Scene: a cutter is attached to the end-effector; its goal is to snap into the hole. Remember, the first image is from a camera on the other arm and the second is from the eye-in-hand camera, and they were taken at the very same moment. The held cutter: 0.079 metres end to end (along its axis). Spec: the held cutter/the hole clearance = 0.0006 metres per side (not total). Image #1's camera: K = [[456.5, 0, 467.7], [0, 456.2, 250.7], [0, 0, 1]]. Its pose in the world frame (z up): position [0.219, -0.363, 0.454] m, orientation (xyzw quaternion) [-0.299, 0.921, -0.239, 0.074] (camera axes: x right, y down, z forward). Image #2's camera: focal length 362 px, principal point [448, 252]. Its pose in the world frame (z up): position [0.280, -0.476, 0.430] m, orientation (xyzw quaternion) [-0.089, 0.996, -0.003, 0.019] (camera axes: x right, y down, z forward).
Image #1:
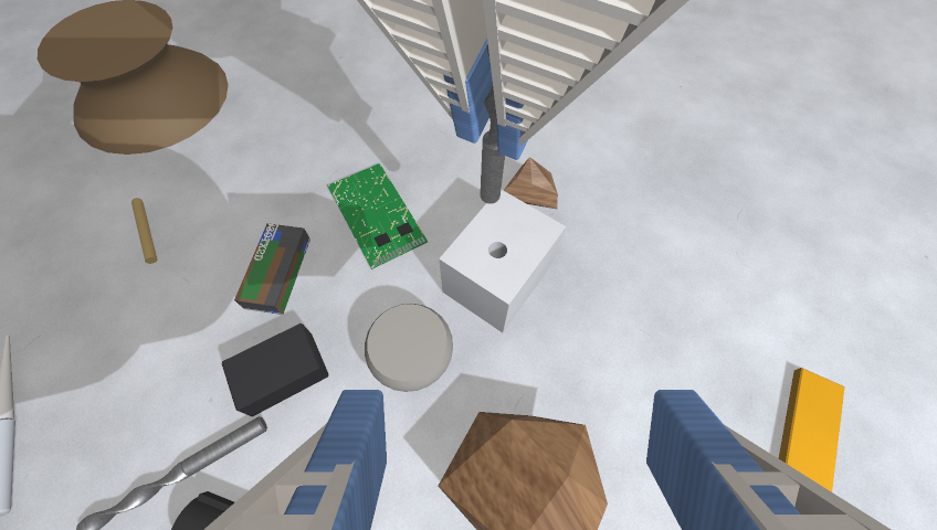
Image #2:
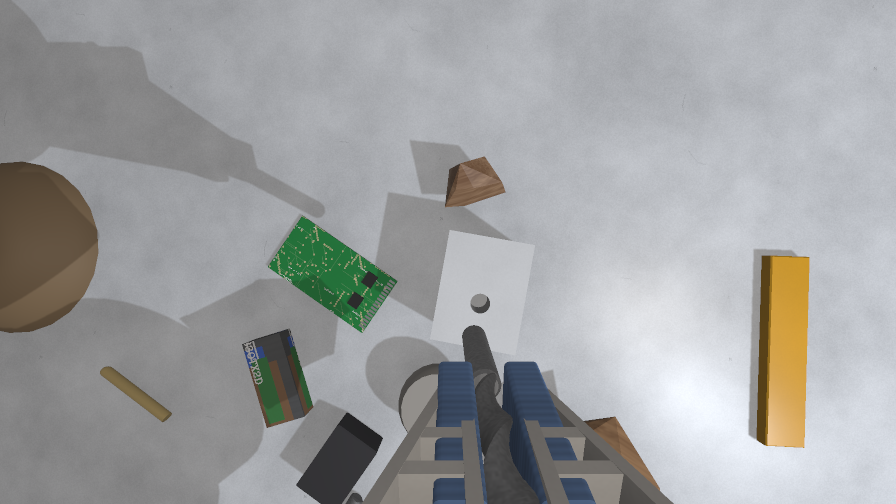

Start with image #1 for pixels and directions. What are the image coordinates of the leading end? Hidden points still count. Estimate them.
[490, 196]
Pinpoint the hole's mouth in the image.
[497, 250]
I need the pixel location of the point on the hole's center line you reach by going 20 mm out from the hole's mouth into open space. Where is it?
[500, 227]
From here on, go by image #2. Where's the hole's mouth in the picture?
[480, 303]
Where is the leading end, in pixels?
[473, 336]
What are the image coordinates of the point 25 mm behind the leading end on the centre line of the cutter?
[480, 367]
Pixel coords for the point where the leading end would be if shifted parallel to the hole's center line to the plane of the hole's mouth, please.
[470, 313]
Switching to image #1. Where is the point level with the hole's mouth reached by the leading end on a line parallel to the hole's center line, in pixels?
[485, 253]
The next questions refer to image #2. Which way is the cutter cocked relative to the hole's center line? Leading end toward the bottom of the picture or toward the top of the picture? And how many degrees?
6° up
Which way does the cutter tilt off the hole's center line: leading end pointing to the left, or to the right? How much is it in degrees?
2° left
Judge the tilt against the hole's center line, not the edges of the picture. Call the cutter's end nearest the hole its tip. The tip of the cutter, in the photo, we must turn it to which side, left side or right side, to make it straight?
right
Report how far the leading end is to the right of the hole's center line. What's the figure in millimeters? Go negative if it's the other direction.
-4.4
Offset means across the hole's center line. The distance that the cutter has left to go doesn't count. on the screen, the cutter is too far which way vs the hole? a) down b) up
a
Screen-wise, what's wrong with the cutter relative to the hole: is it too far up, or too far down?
It's too far down on the screen.
